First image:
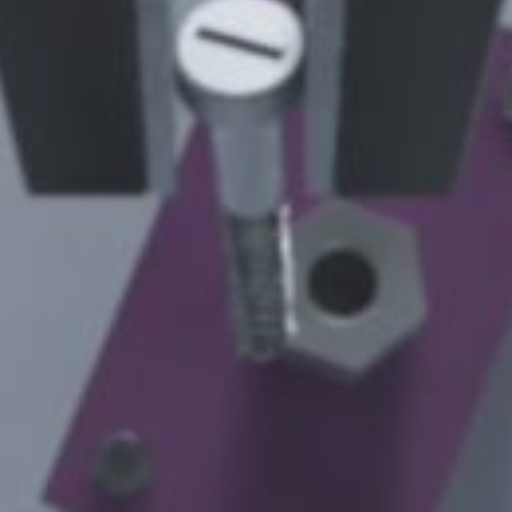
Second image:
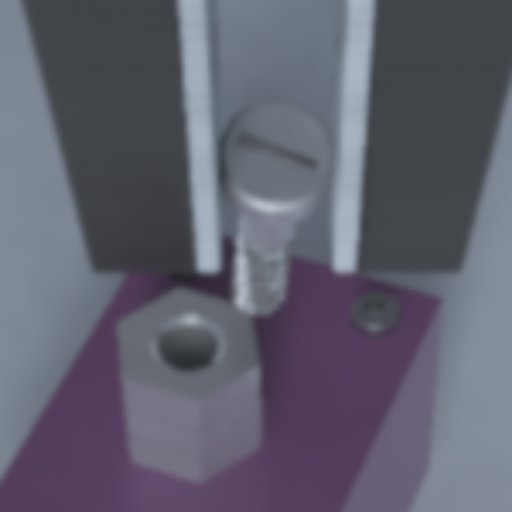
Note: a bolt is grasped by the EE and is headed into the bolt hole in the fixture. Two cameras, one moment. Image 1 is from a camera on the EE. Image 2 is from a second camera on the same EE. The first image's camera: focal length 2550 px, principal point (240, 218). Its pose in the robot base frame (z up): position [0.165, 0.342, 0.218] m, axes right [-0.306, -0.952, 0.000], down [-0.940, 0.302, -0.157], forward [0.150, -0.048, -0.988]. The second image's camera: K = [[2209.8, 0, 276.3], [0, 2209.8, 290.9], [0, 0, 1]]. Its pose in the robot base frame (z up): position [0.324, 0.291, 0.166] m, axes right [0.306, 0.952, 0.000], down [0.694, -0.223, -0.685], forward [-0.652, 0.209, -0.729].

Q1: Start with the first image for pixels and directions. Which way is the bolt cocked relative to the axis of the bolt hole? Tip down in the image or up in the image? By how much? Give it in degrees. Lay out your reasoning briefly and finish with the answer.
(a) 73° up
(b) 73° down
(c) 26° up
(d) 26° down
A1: Tip at (262, 335)
30 mm back along its center line: (244, 108)
If it were straight, that would be at (266, 286)
The difference has a component of 185.5 px up in the image
At about 14.04 px/mm, that's 185.5 / 14.04 = 13.2 mm
Its rear end leans asin(13.2 / 30) = 26° that way, so its tip points down in the image
So: d
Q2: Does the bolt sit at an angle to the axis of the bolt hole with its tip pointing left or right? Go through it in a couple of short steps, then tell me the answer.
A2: Tip at (262, 335)
30 mm back along its center line: (244, 108)
If it were straight, that would be at (266, 286)
The difference has a component of 21.0 px left
At about 14.24 px/mm, that's 21.0 / 14.24 = 1.5 mm
Its rear end leans asin(1.5 / 30) = 3° that way, so its tip points right
So: Right
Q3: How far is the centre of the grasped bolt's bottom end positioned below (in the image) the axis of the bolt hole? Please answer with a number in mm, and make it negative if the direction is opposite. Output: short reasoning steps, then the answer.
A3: Tip at (262, 335), bolt hole at (342, 282)
Gap along the axis ≈ 2.3 mm
Pushed straight in, it lands at (262, 338)
Its miss has a component of 55.9 px down in the image
Scale that way ≈ 12.13 px/mm
Offset = 55.9 / 12.13 = 4.6 mm
So: +4.6
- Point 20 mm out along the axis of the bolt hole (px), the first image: (353, 246)
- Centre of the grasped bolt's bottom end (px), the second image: (258, 291)
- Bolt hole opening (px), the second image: (188, 343)
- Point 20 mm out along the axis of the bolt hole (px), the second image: (181, 191)
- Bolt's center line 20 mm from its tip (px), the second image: (267, 223)
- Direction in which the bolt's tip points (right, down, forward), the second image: [-0.05, 0.29, 0.95]
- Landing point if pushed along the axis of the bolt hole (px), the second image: (258, 307)
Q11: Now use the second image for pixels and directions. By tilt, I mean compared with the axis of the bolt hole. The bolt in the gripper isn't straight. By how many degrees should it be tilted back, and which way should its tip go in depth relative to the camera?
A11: 26°, tip toward the camera
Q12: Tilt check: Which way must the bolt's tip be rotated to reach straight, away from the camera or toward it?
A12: The tip must be rotated 26° toward the camera.
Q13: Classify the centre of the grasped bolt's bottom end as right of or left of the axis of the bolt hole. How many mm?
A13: 6.8 mm right
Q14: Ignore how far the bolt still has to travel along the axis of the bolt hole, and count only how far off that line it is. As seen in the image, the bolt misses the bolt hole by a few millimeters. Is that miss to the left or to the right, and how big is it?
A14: To the right, 6.8 mm
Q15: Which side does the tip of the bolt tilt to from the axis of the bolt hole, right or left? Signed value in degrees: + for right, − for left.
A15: -2
